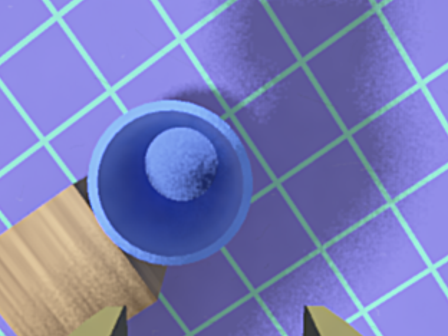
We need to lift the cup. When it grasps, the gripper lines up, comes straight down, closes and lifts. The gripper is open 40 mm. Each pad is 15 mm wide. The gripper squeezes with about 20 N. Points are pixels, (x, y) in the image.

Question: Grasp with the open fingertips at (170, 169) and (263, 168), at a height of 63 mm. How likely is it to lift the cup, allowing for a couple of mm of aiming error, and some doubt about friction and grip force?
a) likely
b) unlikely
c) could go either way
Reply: a
